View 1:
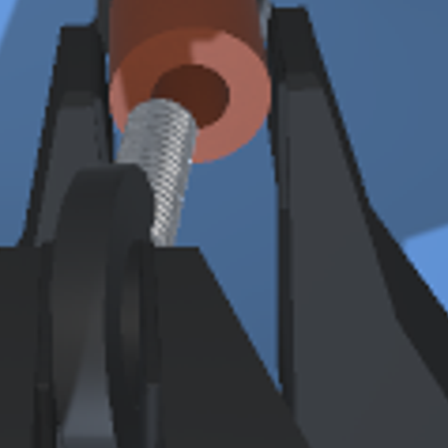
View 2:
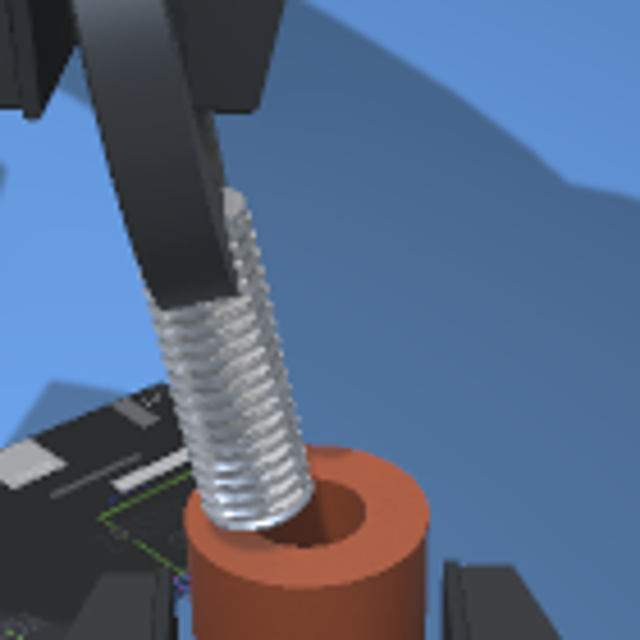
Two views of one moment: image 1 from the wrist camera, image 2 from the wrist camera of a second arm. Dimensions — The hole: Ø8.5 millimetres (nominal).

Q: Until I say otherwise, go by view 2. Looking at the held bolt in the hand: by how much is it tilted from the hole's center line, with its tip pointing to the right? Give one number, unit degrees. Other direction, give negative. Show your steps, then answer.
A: Tip at [258, 500]
30 mm back along its center line: [157, 95]
If it were straight, that would be at [242, 91]
The difference has a component of 85.1 px to the left
At about 16.67 px/mm, that's 85.1 / 16.67 = 5.1 mm
Its tail end leans asin(5.1 / 30) = 10° that way, so its tip points to the right
=> +10

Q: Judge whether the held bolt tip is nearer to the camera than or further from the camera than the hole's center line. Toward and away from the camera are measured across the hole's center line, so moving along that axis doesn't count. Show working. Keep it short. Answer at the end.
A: View 2: tip at [258, 500], hole at [307, 512]
View 1: tip at [161, 128], hole at [190, 97]
Let g be the gap along the axis, d the offset away from view 2's camera, and s the offset to the right in view 2
s ≈ -3.4 mm
In view 2 it looks 0.9 mm out along the axis: 0.81 g + 0.58 d + 0.01 s = 0.9
In view 1 it looks 2.9 mm out along the axis: 0.55 g - 0.83 d = 2.9
Solving: g = 2.5 mm, d = -1.9 mm
=> Nearer

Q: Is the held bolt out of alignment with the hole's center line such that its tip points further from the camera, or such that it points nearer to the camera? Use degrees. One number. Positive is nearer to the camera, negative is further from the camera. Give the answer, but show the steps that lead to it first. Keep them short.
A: If it were straight, the held bolt would be seen about 55° from end-on
It's seen about 57° from end-on
Its tail end leans 57 - 55 = 2° further from the camera, so its tip points nearer to the camera
=> +2
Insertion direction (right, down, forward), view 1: [-0.01, -0.61, 0.79]
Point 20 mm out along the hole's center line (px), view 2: [301, 261]
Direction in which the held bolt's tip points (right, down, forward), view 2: [0.18, 0.81, 0.56]
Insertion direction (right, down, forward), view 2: [0.01, 0.81, 0.59]
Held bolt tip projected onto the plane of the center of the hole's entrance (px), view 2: [259, 529]
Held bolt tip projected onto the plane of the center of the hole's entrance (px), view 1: [160, 115]
